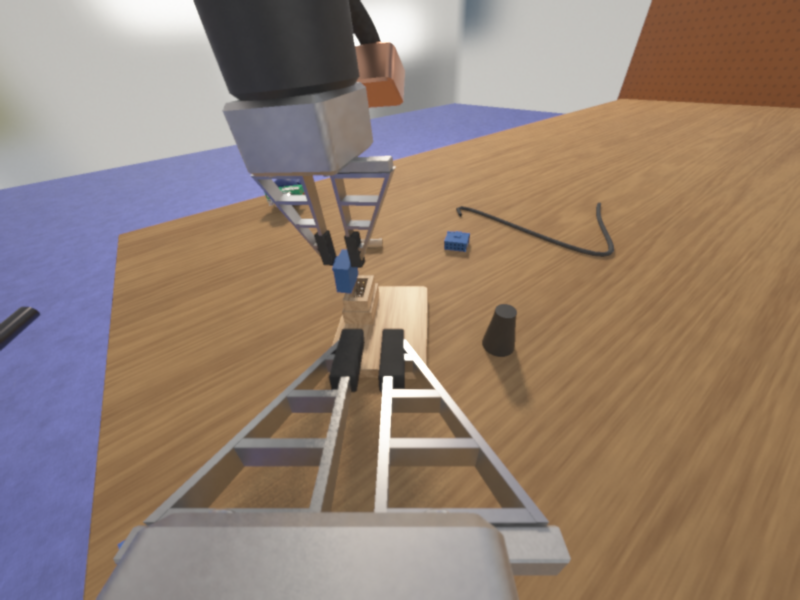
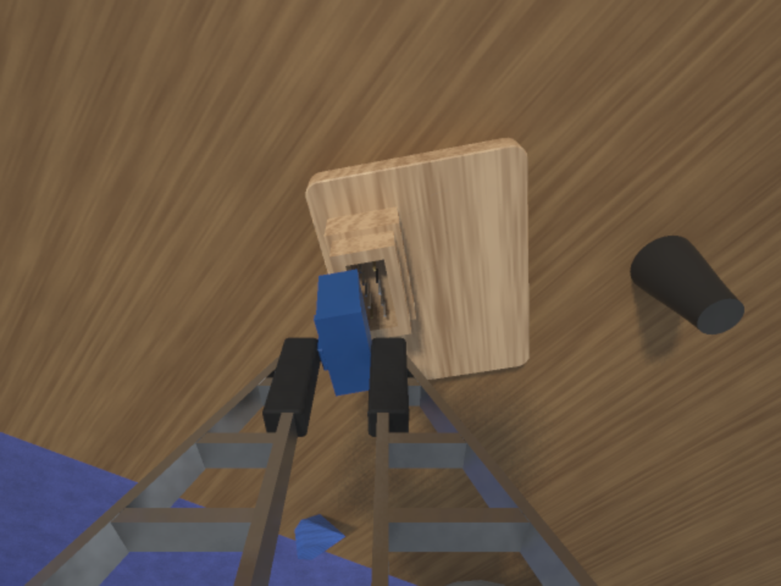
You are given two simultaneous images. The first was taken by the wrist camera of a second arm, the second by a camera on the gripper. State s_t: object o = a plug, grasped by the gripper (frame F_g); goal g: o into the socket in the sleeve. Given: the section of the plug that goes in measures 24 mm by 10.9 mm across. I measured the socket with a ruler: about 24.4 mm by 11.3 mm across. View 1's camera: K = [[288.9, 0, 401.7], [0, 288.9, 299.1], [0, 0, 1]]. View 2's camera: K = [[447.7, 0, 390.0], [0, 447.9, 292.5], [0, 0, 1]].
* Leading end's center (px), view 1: (348, 283)
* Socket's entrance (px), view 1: (358, 287)
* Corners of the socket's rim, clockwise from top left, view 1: (354, 278), (368, 277), (363, 297), (348, 297)
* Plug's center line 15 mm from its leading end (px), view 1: (345, 267)
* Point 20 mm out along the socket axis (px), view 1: (354, 265)
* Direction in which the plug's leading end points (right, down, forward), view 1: [-0.01, 0.76, 0.65]
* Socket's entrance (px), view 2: (372, 297)
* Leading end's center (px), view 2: (346, 306)
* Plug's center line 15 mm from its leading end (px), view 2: (347, 338)
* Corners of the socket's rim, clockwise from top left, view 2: (345, 266), (384, 259), (398, 326), (363, 332)
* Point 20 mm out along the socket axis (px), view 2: (372, 340)
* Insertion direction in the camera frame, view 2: [-0.03, -0.55, 0.84]
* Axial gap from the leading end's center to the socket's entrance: 3.4 mm
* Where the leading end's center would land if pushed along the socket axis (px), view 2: (346, 300)
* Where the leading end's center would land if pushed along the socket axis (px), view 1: (349, 286)
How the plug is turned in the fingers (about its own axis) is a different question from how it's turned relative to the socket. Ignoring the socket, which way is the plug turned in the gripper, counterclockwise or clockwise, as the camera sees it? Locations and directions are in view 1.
It's turned counterclockwise in the gripper.
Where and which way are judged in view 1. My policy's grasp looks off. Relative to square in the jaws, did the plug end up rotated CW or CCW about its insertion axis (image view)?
CCW
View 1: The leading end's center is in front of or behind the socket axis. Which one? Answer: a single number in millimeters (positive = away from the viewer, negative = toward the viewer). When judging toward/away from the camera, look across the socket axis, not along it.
3.1
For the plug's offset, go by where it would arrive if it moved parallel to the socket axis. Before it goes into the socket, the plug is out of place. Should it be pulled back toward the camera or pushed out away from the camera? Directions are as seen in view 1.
Pulled back
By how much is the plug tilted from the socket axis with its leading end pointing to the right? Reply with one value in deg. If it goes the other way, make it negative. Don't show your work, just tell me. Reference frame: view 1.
-4
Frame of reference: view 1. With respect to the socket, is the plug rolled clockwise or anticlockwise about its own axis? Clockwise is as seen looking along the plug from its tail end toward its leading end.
Clockwise
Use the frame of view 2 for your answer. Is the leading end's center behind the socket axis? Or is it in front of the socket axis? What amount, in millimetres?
1.4 mm behind
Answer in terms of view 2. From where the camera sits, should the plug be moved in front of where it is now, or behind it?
in front
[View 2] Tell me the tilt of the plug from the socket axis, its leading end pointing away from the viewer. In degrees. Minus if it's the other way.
1
